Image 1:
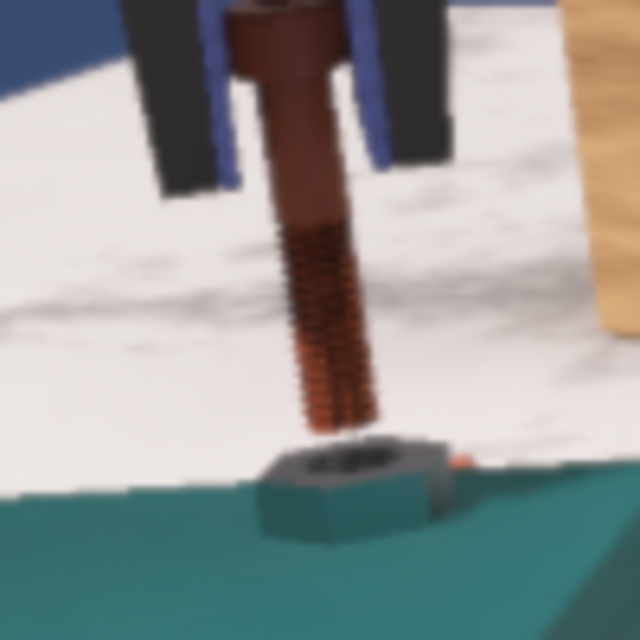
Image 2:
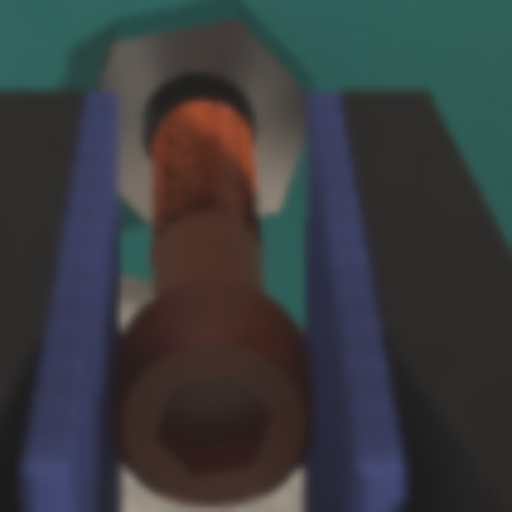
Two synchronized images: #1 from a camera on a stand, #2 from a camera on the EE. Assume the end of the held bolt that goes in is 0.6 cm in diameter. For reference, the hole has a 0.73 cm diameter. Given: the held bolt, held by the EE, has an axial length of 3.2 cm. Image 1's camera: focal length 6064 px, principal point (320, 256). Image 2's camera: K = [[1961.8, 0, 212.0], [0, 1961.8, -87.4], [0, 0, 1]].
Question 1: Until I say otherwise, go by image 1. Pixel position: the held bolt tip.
(343, 424)
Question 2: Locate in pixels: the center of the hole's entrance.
(351, 461)
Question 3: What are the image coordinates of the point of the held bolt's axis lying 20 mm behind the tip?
(304, 157)
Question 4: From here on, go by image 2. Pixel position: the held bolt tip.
(202, 145)
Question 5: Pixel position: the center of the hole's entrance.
(198, 128)
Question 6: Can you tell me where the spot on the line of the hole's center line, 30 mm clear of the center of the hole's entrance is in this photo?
(199, 375)
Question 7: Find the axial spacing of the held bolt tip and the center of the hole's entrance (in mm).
3 mm
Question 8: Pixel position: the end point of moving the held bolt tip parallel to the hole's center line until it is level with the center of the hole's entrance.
(202, 127)
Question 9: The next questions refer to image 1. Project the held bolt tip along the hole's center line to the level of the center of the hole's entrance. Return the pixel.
(348, 461)
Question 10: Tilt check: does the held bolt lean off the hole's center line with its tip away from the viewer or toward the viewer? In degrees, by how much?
0°
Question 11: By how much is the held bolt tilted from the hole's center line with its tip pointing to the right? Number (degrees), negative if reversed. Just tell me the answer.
1
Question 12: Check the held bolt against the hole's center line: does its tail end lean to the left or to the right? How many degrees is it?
left, 1°
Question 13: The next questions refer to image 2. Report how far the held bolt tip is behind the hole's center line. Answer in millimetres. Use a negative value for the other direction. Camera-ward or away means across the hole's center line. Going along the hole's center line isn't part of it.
0
